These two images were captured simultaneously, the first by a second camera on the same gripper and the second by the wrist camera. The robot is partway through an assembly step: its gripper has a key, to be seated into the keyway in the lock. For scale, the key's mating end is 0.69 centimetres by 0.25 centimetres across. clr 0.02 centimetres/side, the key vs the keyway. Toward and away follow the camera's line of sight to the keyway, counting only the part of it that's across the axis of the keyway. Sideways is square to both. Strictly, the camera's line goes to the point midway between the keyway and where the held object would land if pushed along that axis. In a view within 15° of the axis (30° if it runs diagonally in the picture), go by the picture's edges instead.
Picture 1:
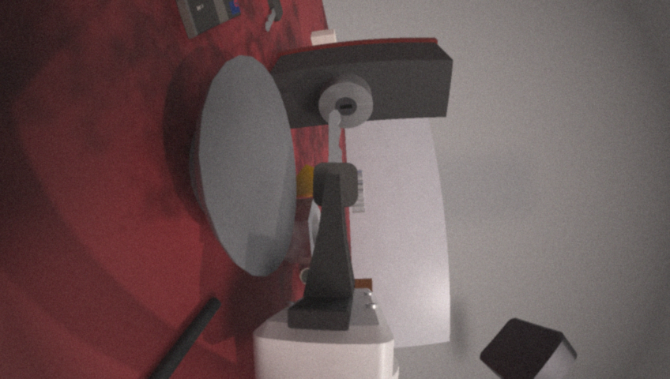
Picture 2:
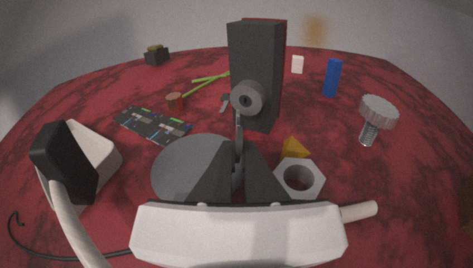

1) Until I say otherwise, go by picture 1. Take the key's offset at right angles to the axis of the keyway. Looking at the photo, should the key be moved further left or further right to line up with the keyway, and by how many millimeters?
Further right, 5.9 mm
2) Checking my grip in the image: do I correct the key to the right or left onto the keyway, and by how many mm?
Right, 5.9 mm
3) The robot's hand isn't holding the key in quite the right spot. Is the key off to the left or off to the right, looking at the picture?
It's off to the left.
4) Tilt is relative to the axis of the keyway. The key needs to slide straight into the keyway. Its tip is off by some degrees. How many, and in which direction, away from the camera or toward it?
25.2 degrees, toward the camera.
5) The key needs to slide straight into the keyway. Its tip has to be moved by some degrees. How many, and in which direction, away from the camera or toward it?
25.2 degrees, away from the camera.
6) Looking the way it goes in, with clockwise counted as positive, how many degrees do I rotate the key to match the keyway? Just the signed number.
-10.2
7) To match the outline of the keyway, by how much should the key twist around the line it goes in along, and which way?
Anticlockwise, 10.2°.
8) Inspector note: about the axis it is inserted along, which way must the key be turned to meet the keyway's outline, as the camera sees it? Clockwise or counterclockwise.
counterclockwise
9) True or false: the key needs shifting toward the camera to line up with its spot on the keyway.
False
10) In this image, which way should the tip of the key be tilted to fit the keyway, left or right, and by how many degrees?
Right, 1.5 degrees
